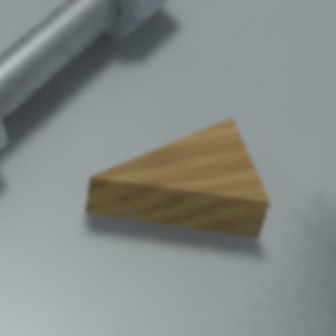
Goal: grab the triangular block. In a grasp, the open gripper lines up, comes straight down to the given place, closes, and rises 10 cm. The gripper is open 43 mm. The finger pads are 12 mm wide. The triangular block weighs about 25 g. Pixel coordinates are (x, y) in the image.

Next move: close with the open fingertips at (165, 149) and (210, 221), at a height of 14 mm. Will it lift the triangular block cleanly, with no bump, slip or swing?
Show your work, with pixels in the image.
Way in: clear.
The fingers overlap it by 10 mm from their tips.
Width at the pads: 34 mm
Once gripped, the pads press on it about 20° from head-on.
Weight: about 25 g
Center of mass: (193, 182), 4 mm horizontally from the middle of where it's gripped
The pads can hold that.
Answer: Yes
